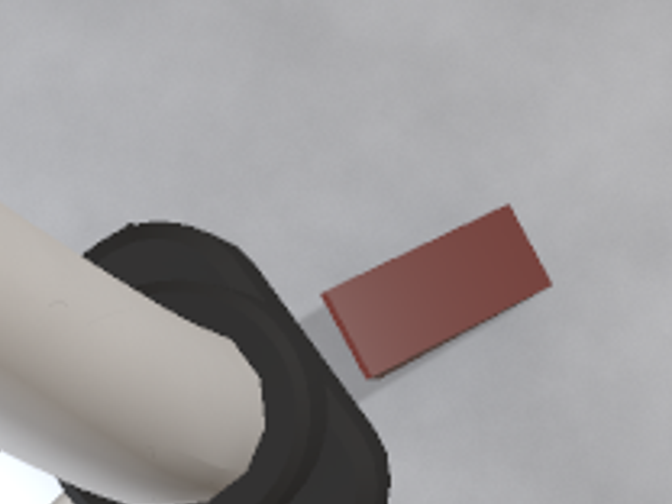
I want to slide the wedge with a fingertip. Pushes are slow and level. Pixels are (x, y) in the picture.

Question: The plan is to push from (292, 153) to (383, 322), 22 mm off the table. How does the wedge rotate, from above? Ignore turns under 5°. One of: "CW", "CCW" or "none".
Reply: CCW
